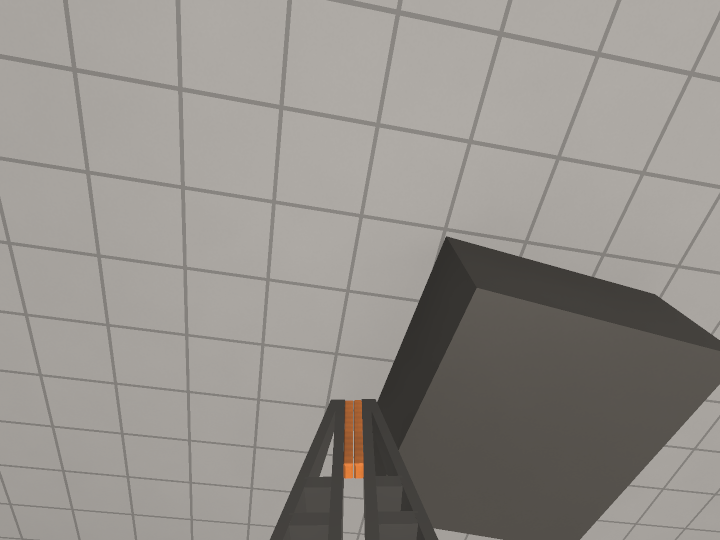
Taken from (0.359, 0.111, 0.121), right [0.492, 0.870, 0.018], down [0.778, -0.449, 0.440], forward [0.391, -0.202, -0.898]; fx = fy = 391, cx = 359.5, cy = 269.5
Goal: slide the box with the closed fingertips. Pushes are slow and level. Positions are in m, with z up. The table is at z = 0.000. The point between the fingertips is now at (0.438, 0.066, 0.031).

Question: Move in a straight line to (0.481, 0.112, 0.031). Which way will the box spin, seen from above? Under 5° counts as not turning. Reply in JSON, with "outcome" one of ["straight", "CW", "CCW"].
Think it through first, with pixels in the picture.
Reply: The push goes from (353, 406) to (541, 436).
In the picture, it goes mostly right.
The center of mass is at (512, 404). Projected to the push's height, it's at (527, 435).
The push's line passes through the center of mass.
Pushing right, through the center of mass, slides it with almost no turn.
Answer: {"outcome": "straight"}

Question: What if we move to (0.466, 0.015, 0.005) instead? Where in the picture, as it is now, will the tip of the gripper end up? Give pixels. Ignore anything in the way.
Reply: (282, 448)

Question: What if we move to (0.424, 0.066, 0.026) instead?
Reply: (330, 364)

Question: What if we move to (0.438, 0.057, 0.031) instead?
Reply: (328, 416)

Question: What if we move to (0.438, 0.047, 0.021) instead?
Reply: (306, 403)
